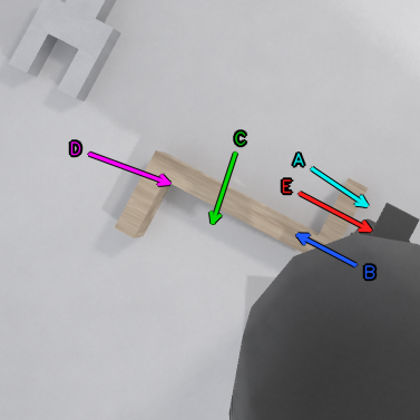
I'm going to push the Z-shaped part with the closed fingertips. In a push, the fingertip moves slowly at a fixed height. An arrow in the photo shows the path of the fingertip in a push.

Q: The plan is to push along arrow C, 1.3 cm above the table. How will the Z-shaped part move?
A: It slides, and turns counterclockwise by about 20° (seen from above).
